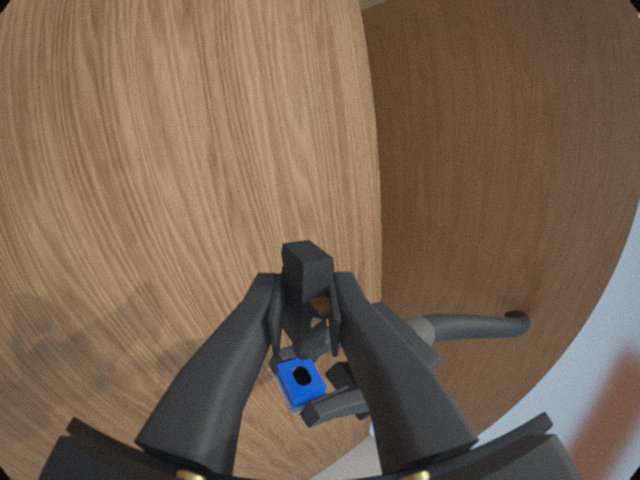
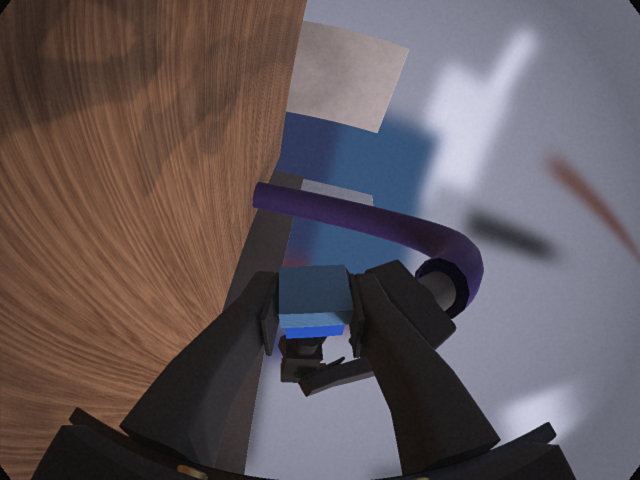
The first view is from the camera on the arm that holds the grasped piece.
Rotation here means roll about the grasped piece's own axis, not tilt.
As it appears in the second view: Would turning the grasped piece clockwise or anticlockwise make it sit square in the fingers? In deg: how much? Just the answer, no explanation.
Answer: Anticlockwise, 27.2°
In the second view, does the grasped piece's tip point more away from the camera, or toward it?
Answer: Toward
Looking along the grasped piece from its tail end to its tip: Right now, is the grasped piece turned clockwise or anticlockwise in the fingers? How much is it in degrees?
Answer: Anticlockwise, 27.2°
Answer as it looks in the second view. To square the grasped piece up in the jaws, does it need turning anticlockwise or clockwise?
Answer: Anticlockwise
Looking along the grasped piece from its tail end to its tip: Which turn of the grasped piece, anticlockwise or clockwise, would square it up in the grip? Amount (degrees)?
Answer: Clockwise, 27.2°
